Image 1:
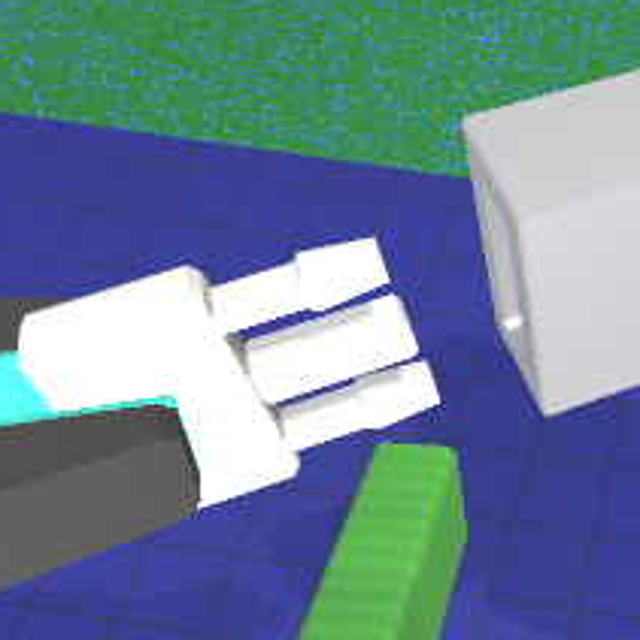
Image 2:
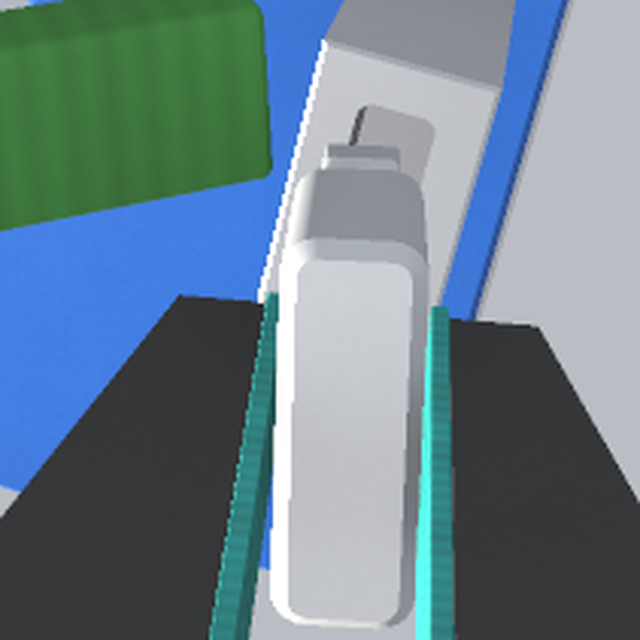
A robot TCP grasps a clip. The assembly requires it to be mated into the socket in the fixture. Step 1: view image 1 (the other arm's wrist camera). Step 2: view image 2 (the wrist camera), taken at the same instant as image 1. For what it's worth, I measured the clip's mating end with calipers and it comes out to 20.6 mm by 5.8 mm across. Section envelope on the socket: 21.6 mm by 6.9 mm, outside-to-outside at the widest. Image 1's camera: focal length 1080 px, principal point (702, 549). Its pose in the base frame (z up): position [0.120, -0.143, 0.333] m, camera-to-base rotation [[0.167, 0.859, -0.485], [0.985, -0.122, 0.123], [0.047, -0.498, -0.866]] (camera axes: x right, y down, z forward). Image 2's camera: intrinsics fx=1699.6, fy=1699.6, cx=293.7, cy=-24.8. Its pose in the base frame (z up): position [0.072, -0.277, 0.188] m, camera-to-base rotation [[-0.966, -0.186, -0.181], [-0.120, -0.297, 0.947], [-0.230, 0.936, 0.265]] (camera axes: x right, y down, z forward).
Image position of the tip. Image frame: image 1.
(408, 323)
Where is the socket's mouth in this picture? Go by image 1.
(505, 280)
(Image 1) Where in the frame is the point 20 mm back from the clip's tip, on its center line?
(222, 383)
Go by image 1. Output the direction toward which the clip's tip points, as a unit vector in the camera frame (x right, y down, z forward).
[0.93, -0.34, 0.13]
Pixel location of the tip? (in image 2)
(358, 258)
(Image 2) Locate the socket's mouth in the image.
(368, 227)
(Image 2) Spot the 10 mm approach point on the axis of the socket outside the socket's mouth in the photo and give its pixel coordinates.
(353, 273)
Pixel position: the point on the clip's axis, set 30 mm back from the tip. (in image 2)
(349, 415)
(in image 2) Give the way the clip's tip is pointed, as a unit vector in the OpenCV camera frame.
[0.06, -0.16, 0.99]
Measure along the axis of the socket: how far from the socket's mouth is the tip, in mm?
11.1 mm
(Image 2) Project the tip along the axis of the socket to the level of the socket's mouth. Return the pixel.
(374, 208)
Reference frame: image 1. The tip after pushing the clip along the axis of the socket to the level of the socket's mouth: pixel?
(507, 292)
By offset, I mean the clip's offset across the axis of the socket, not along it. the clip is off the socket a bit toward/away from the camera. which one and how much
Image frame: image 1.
away, 1.4 mm
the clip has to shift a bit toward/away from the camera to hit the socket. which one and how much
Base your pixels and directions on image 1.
toward, 1.4 mm
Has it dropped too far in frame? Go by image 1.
Yes
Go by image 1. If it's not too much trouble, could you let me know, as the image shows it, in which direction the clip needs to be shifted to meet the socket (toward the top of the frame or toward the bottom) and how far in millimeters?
Toward the top of the frame, 1.2 mm
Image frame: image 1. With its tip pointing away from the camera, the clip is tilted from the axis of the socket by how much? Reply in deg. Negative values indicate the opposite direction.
-8
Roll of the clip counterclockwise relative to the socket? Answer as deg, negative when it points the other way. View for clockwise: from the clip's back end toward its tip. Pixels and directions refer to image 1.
12
